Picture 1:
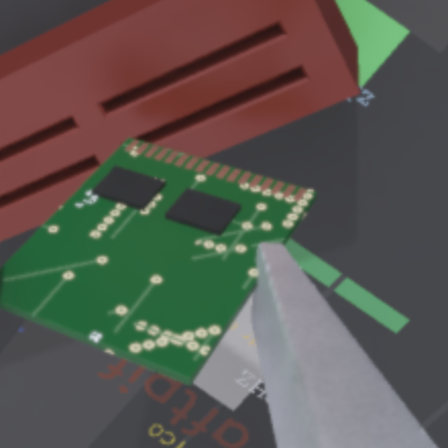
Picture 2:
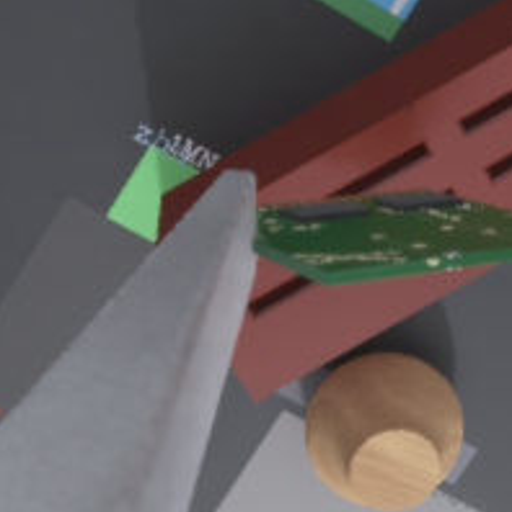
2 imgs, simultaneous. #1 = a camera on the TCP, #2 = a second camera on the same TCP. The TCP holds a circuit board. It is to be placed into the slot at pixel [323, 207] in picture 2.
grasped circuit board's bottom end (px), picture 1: [218, 166]
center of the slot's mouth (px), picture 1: [211, 113]
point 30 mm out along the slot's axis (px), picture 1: [189, 184]
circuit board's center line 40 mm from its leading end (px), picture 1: [101, 308]
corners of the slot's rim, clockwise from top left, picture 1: [122, 144], [300, 67], [306, 78], [128, 154]
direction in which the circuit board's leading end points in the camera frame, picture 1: [0.53, -0.51, 0.68]
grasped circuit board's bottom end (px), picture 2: [310, 205]
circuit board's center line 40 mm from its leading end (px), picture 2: [446, 249]
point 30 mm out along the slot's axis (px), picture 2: [343, 284]
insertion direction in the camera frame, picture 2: [-0.11, -0.23, 0.97]
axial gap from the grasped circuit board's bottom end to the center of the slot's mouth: 0.0122 m
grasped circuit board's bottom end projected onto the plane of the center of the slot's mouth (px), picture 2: [304, 178]
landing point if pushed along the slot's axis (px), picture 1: [225, 138]

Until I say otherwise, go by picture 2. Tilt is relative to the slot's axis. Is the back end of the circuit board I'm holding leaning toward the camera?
Yes.

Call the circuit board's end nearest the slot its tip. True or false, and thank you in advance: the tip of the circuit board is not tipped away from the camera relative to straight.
False

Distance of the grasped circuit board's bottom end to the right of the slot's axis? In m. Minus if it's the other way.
-0.0018

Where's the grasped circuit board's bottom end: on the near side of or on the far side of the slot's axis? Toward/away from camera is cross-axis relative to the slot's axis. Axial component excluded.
near side

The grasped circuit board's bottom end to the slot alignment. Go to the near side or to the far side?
far side

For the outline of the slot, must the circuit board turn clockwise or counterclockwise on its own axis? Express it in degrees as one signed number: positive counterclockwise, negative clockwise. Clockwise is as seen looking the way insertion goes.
30

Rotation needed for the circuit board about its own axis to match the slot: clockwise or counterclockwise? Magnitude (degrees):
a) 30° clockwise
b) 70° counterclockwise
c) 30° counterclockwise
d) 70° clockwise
c

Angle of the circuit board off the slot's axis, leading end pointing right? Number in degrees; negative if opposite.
-21

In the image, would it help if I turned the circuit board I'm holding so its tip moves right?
Yes
